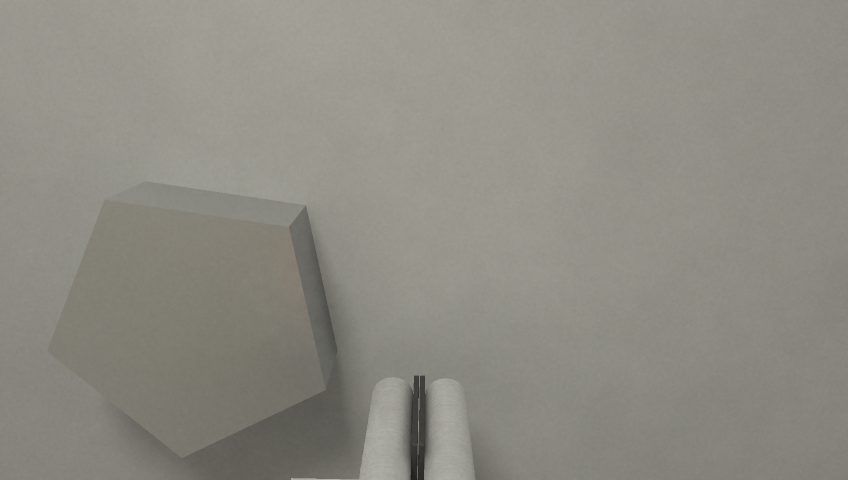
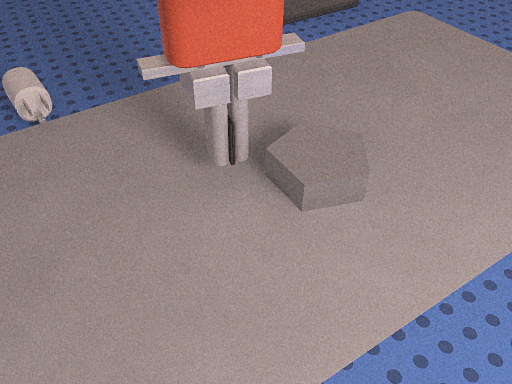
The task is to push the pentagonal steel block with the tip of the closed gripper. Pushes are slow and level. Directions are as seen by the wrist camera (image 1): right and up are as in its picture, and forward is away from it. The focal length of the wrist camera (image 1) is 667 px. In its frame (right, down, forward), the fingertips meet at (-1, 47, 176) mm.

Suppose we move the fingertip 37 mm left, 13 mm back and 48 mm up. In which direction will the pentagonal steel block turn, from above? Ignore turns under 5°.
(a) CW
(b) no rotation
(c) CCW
c

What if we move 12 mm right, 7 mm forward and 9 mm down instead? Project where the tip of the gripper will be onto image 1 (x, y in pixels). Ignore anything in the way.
(461, 444)
